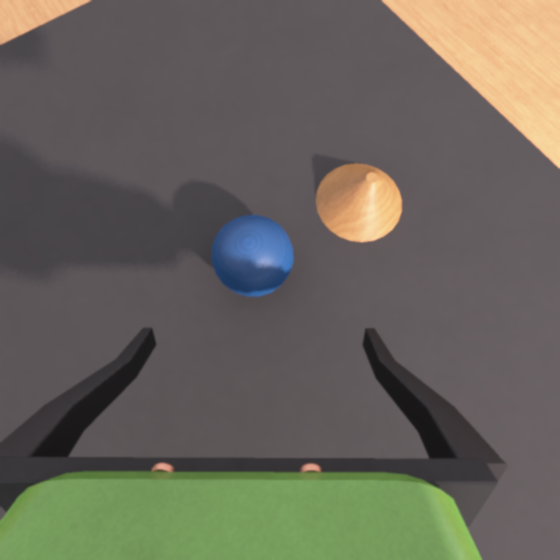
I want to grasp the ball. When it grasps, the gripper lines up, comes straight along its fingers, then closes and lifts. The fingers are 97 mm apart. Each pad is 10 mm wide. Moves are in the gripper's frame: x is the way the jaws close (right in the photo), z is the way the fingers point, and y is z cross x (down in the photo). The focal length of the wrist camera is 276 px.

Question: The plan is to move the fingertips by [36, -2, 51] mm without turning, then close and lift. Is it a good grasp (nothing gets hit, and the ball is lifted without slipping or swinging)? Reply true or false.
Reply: false

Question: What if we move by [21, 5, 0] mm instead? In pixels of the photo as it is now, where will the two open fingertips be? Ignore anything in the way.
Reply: [201, 345] and [406, 346]
